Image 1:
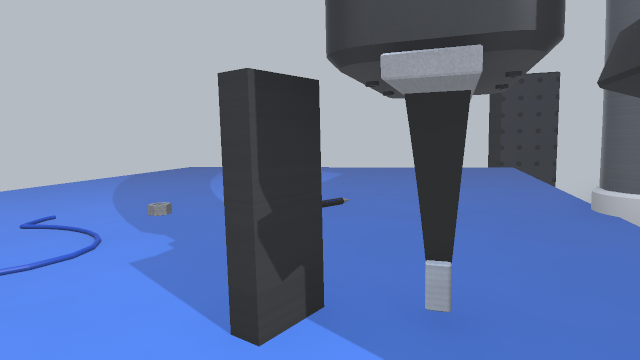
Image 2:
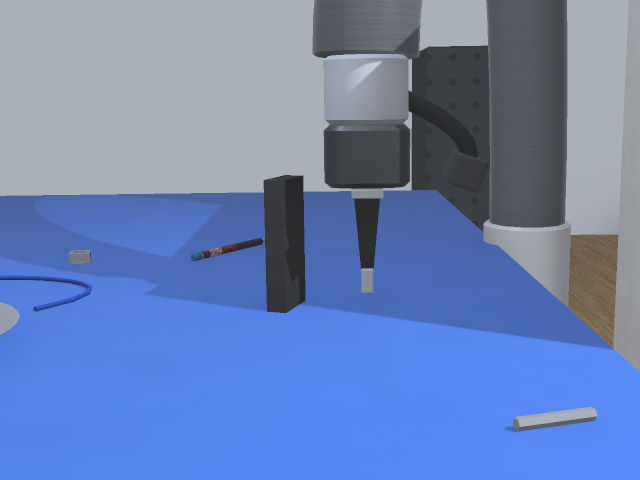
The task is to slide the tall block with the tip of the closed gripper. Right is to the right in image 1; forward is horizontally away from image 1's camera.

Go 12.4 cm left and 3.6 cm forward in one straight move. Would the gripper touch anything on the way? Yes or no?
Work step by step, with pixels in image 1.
Path of the gripper's tip: (438, 300) to (162, 275)
Height above the table: 0.8 cm to 0.8 cm
After 1.8 cm, the body of the gripper hits the tall block at (318, 82).
Answer: Yes
